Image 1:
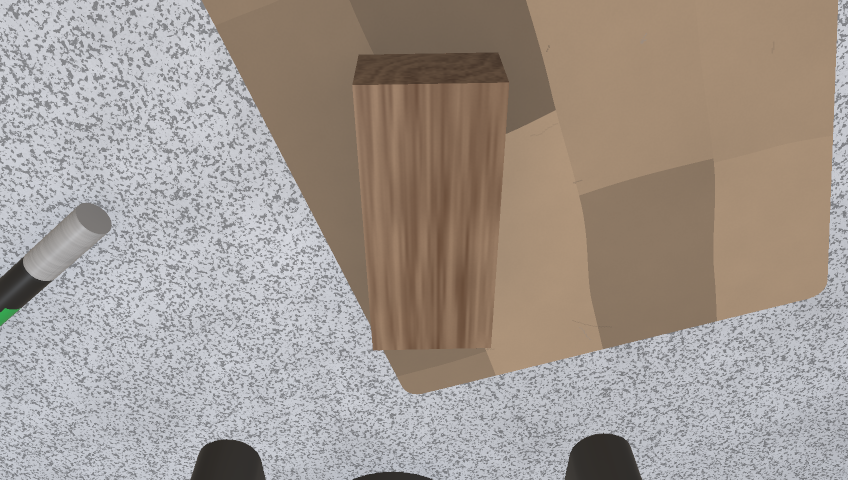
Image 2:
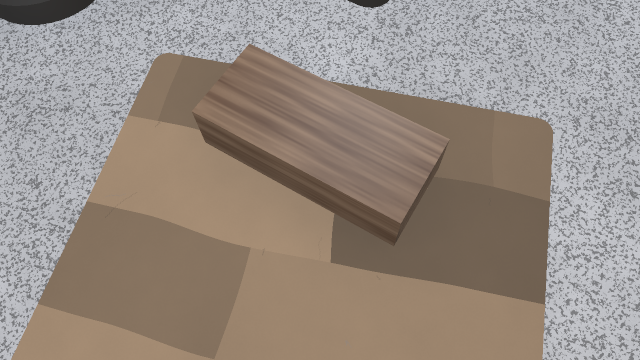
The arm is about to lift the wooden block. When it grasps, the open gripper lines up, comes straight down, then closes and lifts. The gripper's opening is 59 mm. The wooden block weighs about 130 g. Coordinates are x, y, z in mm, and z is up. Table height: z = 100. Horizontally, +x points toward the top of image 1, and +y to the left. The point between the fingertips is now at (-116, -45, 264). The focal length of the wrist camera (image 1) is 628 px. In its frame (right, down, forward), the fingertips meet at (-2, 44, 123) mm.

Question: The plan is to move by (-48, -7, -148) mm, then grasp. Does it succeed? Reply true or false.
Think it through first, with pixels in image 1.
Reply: Open fingertips: (361, 240) and (497, 239)
Their height above the table: 16 mm
Way in: clear.
The fingers overlap it by 16 mm from their tips.
Width at the pads: 53 mm
Once gripped, the pads press on it head-on.
Weight: about 130 g
Center of mass: (430, 213), 13 mm horizontally from the middle of where it's gripped
The pads can hold that.
Answer: true

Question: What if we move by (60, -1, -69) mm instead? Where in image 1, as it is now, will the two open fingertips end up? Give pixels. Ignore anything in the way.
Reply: (289, 51) and (543, 49)
